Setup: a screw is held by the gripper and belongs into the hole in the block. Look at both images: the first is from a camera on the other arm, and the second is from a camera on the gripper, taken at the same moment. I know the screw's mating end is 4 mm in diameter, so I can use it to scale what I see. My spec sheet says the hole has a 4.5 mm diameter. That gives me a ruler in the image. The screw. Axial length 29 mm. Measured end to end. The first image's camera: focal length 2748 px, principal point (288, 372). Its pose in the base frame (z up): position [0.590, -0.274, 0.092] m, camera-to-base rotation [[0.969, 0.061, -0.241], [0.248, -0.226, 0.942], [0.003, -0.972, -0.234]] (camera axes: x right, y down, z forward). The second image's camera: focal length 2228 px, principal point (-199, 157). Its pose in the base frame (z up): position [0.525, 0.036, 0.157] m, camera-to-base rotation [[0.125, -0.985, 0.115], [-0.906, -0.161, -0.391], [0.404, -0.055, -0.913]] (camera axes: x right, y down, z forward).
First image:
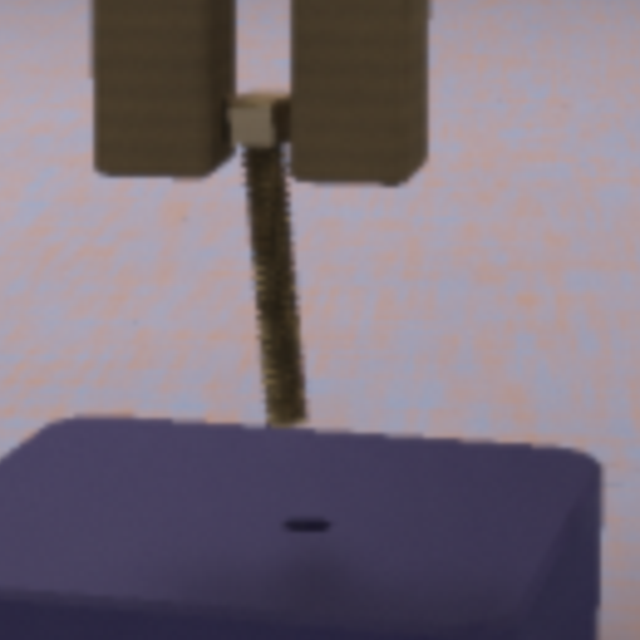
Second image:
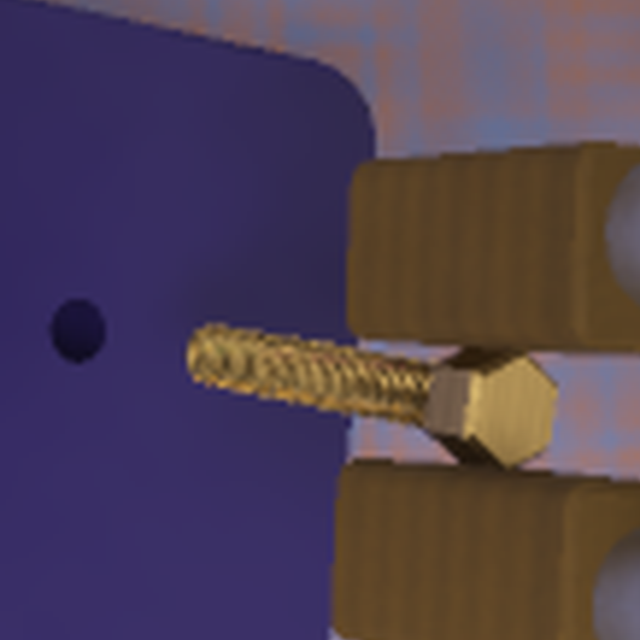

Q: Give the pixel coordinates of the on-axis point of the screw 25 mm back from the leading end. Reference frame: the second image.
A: (469, 403)
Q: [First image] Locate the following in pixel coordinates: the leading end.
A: (287, 422)
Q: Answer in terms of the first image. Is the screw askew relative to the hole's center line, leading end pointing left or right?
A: Right
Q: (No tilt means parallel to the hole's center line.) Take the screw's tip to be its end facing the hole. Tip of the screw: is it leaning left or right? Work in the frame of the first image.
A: Right.
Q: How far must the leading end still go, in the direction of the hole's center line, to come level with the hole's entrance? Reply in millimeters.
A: 10.4 mm
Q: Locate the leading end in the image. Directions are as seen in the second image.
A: (208, 354)
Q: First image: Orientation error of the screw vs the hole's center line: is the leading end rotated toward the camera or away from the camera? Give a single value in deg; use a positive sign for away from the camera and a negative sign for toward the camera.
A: 1
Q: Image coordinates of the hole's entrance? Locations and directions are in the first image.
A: (307, 525)
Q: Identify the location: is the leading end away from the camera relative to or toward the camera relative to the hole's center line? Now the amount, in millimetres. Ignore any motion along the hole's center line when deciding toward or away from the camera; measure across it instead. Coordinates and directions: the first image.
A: Toward, 3.6 mm
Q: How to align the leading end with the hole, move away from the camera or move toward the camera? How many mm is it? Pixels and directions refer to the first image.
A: Away, 3.6 mm
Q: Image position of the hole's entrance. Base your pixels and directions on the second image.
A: (78, 331)
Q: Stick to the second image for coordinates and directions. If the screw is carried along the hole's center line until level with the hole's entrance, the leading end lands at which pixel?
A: (124, 350)
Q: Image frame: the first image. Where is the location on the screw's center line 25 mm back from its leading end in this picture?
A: (262, 139)
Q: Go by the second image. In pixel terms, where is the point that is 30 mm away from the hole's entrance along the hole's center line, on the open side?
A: (346, 339)
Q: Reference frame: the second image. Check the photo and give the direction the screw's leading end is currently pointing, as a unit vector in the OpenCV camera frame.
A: [-0.42, -0.03, 0.91]
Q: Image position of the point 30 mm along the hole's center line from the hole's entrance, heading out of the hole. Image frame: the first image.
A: (308, 194)
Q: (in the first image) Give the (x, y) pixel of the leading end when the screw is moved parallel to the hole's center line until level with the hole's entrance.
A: (286, 536)
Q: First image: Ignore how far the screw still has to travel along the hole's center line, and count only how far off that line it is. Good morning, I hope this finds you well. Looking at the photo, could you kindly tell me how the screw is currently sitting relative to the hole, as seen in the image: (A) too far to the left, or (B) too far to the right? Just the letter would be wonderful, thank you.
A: A
